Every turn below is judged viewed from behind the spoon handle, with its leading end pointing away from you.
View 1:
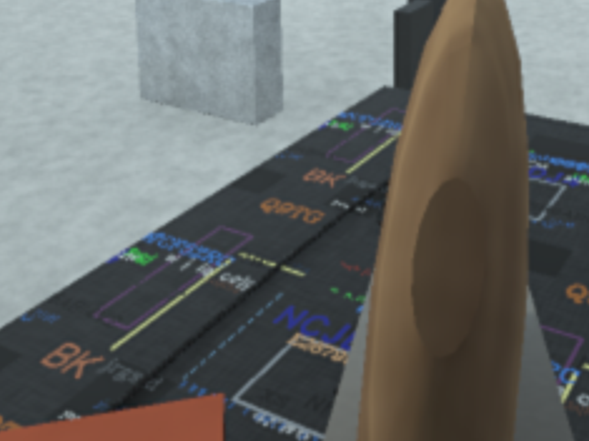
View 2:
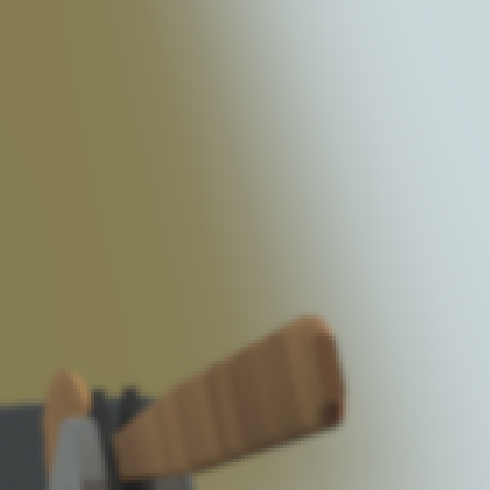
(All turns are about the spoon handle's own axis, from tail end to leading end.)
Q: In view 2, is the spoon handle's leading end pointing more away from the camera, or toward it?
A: toward
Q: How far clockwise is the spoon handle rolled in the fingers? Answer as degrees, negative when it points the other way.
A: 6
